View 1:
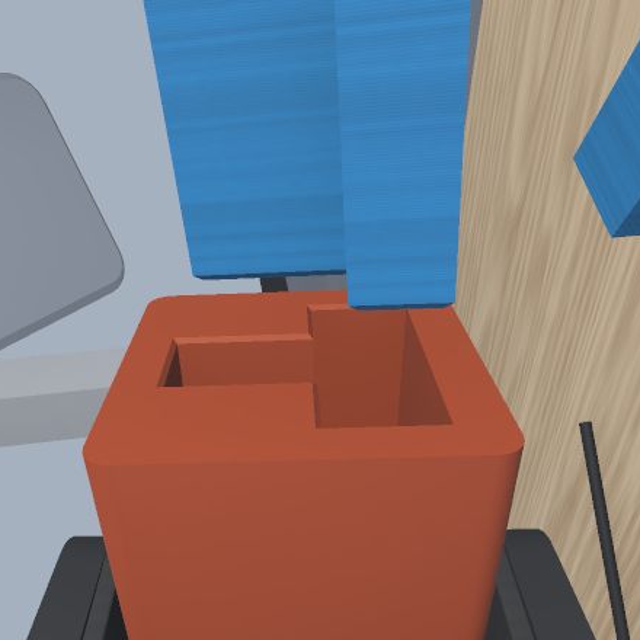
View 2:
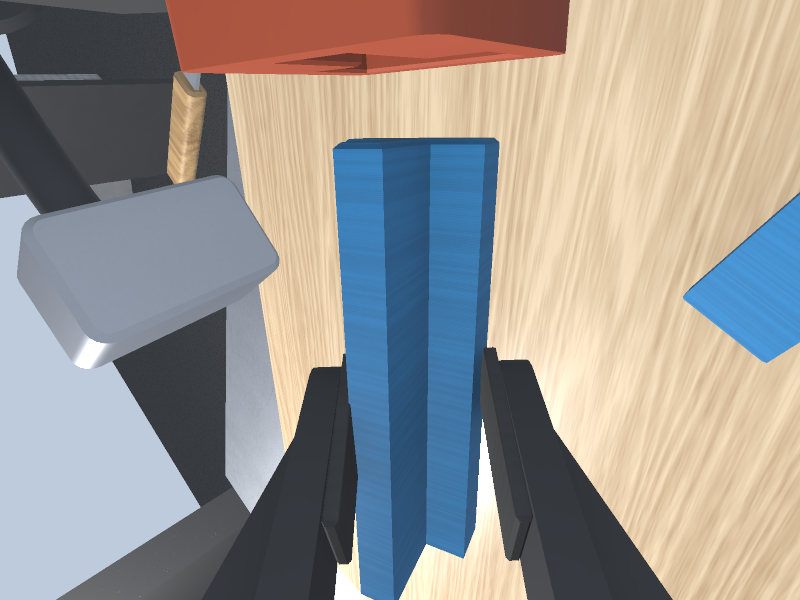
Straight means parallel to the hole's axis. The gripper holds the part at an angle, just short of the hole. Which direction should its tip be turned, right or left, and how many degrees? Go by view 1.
Left, 4 degrees
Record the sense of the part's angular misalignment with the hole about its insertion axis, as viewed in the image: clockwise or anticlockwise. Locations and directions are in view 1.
clockwise
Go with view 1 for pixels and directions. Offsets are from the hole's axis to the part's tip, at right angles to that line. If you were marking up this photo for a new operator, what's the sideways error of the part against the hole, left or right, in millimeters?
Right, 2.2 mm
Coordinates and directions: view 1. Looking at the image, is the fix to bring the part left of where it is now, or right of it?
The fix is to bring it left.
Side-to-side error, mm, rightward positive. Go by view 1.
2.2 mm
